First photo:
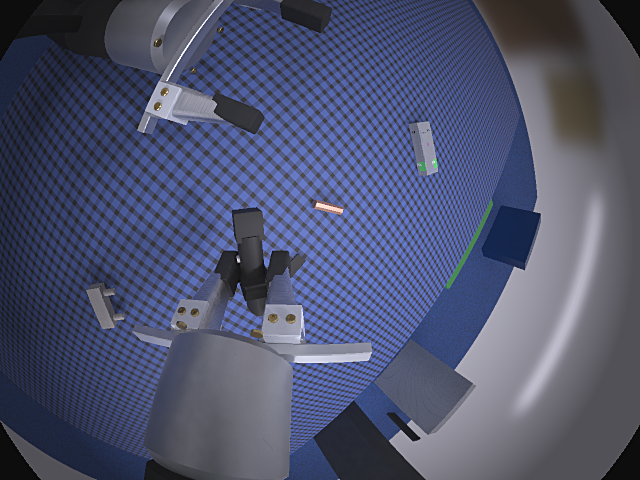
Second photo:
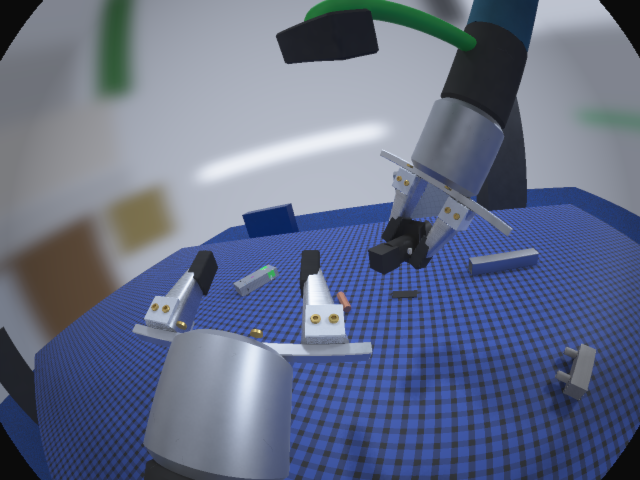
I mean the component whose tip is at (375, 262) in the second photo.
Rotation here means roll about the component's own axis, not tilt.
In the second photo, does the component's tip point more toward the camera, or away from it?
toward

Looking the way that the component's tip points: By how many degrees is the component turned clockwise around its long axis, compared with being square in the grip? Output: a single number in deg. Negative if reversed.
26
